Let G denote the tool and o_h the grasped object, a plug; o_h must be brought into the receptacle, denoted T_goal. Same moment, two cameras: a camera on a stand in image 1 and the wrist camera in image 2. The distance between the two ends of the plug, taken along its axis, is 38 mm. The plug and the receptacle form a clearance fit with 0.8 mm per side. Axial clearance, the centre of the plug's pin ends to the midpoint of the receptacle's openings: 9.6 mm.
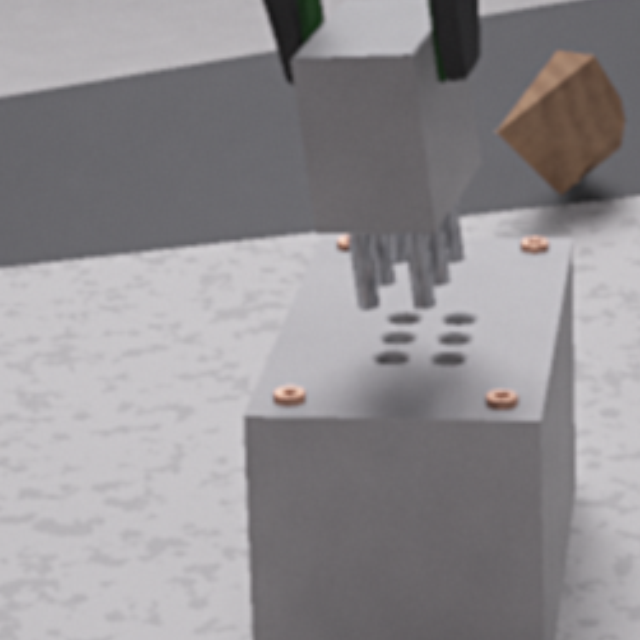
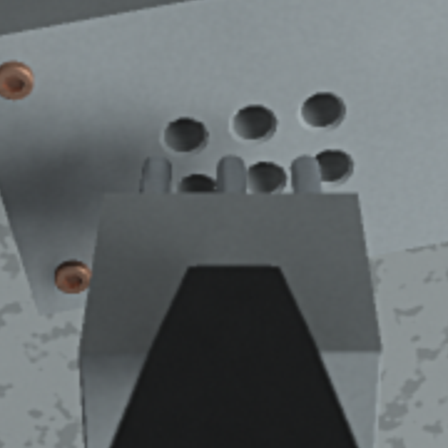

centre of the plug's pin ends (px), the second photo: [231, 199]
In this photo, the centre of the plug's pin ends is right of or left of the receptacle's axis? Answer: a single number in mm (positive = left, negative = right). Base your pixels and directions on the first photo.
+2
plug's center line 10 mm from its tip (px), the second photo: [231, 250]
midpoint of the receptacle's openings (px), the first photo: [426, 338]
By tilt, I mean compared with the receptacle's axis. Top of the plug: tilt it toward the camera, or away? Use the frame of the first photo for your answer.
Away
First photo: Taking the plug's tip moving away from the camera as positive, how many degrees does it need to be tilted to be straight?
-3°
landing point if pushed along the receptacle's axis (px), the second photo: [224, 149]
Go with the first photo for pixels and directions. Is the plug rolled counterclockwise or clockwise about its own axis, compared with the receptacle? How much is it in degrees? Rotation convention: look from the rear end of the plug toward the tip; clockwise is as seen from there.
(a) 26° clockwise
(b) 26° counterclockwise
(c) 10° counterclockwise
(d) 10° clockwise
d
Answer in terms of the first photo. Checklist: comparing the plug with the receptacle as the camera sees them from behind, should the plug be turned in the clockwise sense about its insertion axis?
No
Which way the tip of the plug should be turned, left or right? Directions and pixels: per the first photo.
It should be turned to the left.
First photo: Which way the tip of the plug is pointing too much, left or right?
It points too much to the right.
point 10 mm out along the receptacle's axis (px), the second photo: [267, 204]
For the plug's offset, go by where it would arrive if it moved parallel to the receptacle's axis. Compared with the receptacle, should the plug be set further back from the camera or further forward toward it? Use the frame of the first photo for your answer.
Further back
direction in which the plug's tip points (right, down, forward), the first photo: [0.13, 0.96, 0.26]
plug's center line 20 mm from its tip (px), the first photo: [393, 148]
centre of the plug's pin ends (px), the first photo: [412, 282]
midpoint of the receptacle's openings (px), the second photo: [258, 153]
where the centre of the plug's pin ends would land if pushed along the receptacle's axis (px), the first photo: [414, 347]
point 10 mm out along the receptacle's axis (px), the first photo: [424, 270]
